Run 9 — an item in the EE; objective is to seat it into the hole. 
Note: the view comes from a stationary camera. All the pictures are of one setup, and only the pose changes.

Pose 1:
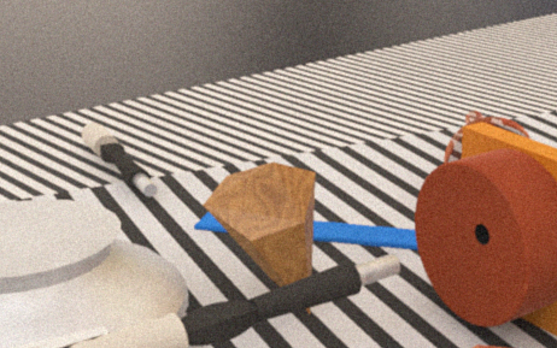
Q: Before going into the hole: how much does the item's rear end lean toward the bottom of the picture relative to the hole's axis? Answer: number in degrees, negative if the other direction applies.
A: -0.1
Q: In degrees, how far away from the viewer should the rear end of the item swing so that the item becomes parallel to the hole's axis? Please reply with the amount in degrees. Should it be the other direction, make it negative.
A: -0.1
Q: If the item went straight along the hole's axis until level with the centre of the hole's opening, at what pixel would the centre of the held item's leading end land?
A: (482, 234)
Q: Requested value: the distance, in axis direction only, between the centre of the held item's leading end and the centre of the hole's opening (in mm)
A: 37 mm

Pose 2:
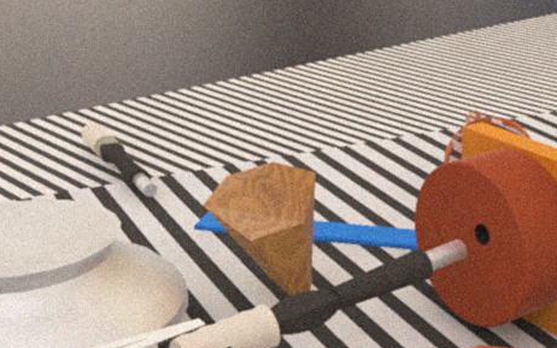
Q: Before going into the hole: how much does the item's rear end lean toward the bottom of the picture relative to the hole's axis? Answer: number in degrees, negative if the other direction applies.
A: +2.4
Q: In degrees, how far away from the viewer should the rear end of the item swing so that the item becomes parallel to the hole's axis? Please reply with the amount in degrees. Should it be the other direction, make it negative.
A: -1.4
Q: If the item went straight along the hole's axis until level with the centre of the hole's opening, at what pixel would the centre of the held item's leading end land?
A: (487, 239)
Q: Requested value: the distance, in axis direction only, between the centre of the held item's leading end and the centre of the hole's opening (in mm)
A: 12 mm

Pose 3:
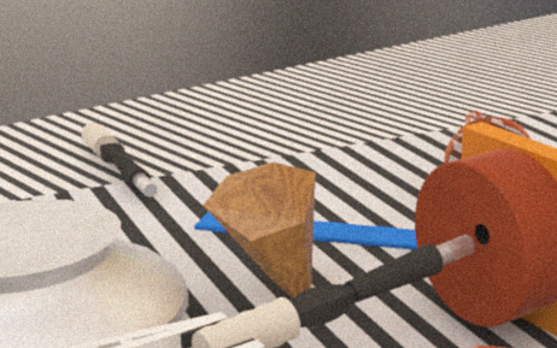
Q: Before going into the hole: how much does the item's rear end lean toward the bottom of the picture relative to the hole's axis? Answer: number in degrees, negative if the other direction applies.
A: +2.7
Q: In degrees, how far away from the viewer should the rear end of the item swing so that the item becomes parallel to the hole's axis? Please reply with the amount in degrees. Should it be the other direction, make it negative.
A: +1.6
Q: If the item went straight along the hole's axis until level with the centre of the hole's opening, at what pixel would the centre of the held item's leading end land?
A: (481, 239)
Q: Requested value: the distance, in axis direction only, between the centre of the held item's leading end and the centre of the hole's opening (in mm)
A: 6 mm

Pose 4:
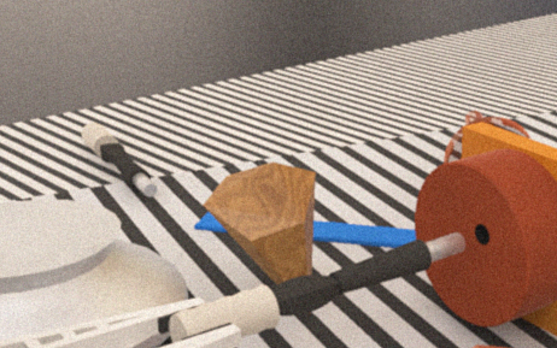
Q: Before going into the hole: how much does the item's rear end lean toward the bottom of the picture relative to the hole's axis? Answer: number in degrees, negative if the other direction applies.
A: 0.0
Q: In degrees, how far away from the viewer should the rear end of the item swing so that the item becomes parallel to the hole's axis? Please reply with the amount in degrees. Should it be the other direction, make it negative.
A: 0.0
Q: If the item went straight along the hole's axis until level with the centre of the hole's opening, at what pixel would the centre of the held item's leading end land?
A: (482, 234)
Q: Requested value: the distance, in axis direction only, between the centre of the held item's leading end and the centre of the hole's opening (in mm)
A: 10 mm

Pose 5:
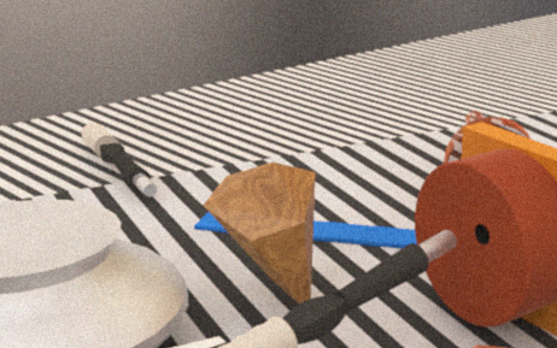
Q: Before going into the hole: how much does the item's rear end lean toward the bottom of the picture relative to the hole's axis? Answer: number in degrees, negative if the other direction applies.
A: +9.1
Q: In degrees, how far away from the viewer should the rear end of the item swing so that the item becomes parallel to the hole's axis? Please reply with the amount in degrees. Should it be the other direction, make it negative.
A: +4.9
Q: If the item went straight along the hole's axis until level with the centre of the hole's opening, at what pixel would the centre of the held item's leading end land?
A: (475, 230)
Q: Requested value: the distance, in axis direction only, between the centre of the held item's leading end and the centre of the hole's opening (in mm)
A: 11 mm

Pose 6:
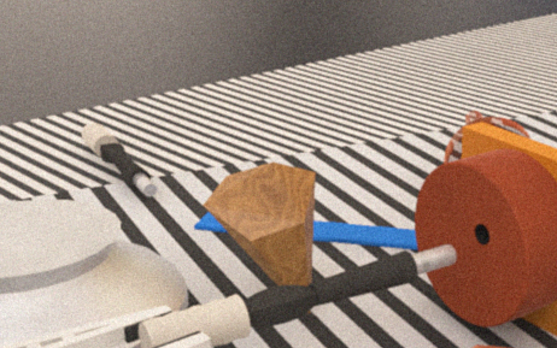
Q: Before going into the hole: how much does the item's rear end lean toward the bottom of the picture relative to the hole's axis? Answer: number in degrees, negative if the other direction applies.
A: -2.1
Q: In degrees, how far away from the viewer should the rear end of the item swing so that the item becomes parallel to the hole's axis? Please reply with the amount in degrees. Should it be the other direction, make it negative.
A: -5.3
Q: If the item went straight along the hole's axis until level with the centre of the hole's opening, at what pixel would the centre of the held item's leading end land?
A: (490, 240)
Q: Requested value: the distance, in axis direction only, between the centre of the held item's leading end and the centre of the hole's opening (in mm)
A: 17 mm

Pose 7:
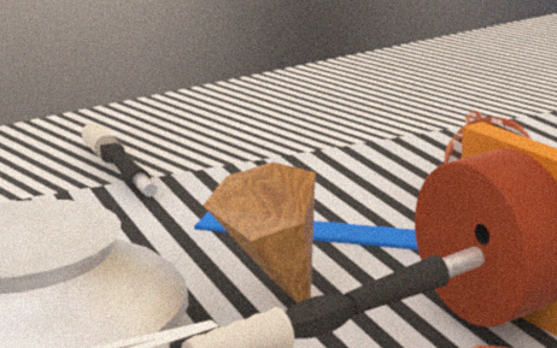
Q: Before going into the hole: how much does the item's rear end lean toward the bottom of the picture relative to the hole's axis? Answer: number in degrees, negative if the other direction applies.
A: +0.8
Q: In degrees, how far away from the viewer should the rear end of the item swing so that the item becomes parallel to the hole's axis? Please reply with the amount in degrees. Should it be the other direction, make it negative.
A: -1.0
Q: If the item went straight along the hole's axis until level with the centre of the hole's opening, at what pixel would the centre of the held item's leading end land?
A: (504, 246)
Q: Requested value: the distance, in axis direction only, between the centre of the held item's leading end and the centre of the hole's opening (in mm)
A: 12 mm
